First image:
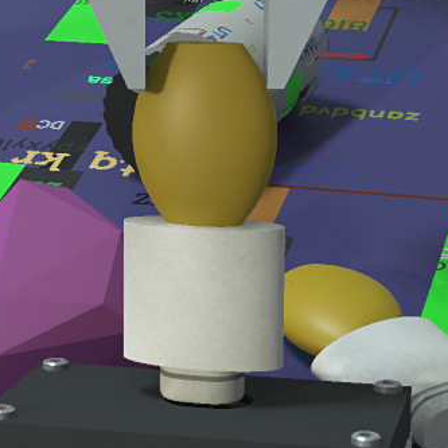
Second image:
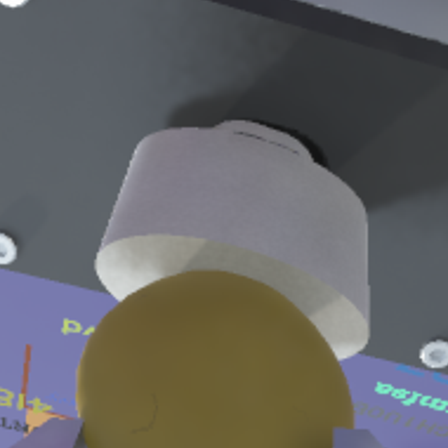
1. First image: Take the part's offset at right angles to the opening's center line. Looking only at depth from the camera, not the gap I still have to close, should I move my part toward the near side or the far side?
Toward the near side.
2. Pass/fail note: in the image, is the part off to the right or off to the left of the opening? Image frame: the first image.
Off to the left
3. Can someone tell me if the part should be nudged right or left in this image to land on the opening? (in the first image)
It should be nudged right.
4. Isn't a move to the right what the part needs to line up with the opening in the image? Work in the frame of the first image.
Yes
